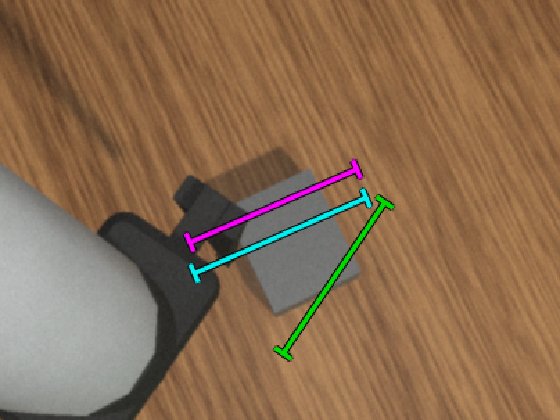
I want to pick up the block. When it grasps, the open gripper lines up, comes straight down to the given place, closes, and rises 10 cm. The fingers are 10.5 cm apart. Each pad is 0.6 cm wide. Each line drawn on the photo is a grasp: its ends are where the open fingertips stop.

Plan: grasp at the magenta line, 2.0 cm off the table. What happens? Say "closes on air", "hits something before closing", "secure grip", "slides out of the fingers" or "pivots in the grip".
secure grip
